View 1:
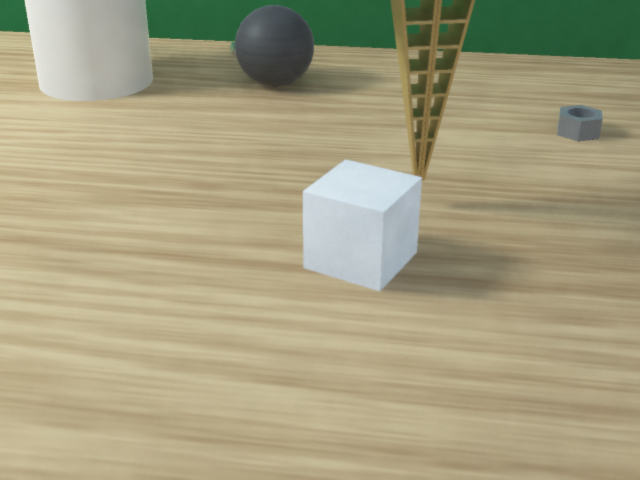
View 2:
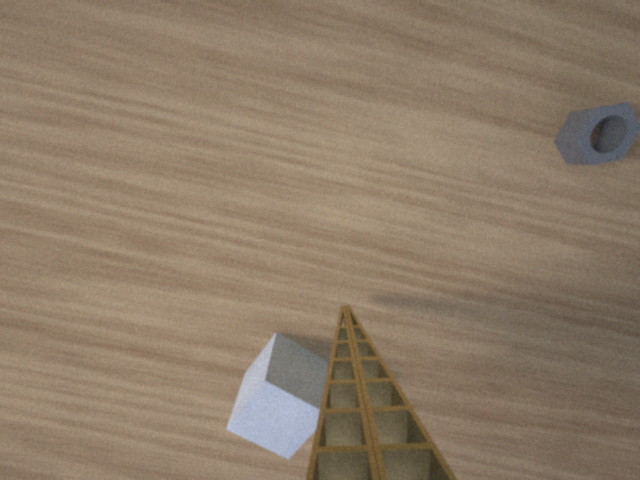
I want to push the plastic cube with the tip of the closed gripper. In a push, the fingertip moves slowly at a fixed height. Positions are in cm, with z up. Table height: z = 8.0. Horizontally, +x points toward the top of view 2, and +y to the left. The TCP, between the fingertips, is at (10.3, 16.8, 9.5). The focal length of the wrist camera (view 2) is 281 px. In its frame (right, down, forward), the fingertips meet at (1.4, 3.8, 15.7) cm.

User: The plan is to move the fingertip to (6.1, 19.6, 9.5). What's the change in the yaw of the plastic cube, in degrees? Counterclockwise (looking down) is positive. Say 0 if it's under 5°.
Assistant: 0

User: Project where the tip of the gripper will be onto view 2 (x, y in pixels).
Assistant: (295, 370)

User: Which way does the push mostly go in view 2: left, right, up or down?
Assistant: down

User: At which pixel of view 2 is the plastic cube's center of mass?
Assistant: (282, 391)

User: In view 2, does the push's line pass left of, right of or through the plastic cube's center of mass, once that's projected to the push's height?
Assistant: Through it
